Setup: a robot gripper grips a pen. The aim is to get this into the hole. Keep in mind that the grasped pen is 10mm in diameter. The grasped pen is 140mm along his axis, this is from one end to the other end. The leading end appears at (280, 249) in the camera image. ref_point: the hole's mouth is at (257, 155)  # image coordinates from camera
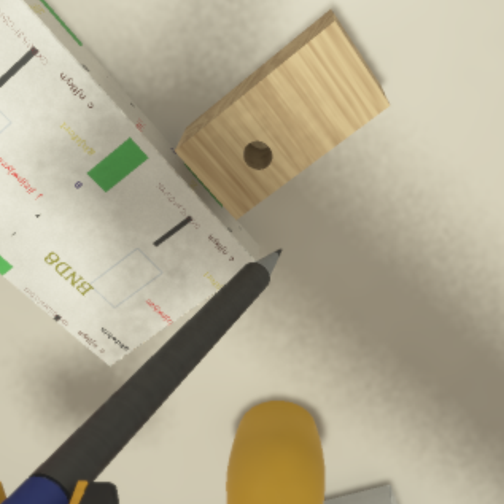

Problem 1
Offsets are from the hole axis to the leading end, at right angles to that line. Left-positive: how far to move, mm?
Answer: 11.0 mm
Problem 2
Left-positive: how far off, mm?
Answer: -11.0 mm
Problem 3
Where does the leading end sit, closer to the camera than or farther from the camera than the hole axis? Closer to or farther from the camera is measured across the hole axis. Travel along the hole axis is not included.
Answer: Farther
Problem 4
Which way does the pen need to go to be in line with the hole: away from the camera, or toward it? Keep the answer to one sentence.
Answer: It needs to go toward the camera.
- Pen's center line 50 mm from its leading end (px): (219, 314)
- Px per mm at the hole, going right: 2.8
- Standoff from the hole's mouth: 23.3 mm
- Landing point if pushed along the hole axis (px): (282, 223)
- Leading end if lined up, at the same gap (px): (254, 178)
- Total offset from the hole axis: 27.2 mm
